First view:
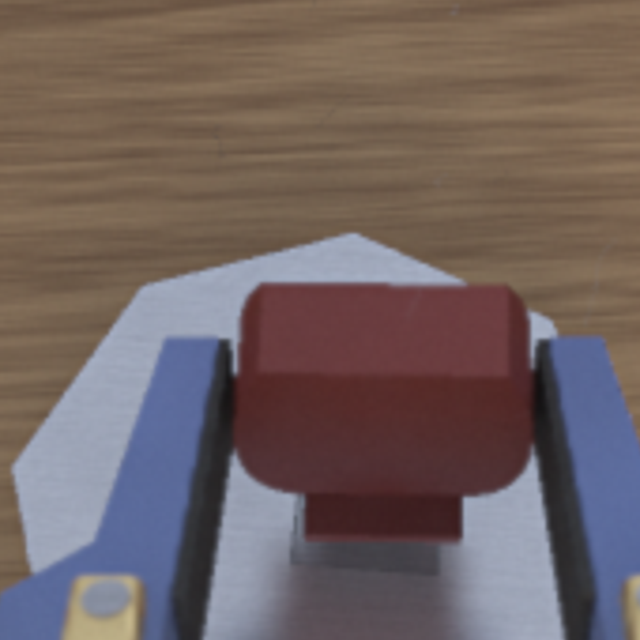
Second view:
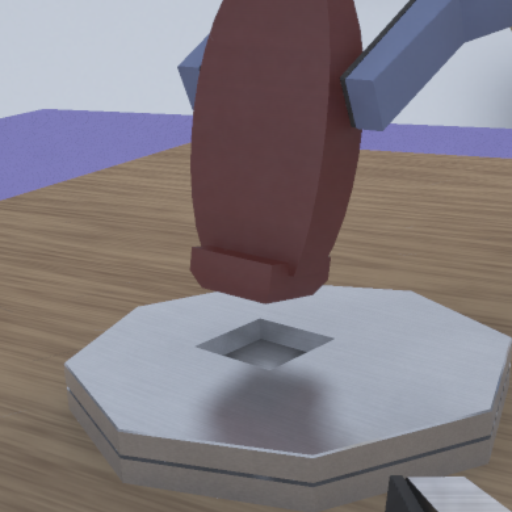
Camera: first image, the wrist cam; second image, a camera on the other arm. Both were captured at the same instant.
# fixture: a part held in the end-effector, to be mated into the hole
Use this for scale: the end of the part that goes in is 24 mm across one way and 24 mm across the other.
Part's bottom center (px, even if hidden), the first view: (384,472)
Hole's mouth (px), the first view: (369,499)
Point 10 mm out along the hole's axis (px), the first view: (371,476)
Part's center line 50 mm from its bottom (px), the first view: (384,379)
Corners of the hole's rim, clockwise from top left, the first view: (304,427), (446,439), (438,576), (288,563)
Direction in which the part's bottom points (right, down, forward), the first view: [0.00, 0.34, 0.94]
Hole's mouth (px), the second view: (264,342)
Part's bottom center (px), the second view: (257,291)
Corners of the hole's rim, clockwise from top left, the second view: (193,346), (259,318), (335,338), (270,370)
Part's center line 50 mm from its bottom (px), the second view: (279,78)
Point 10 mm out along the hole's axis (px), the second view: (263,304)
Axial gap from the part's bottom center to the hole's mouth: 13 mm
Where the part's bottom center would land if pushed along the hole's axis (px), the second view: (259,340)
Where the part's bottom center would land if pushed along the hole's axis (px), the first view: (381,502)

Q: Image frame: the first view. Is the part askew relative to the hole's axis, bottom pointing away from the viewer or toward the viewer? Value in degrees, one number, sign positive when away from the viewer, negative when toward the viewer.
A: 10.2

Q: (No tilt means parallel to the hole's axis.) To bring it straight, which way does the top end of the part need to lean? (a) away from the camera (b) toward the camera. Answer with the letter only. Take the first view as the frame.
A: a

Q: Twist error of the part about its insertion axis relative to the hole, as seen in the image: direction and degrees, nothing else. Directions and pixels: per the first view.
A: counterclockwise 3.6°

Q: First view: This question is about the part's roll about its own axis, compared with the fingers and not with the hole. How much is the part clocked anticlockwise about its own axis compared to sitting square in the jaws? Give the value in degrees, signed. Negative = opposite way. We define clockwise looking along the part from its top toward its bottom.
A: -0.9
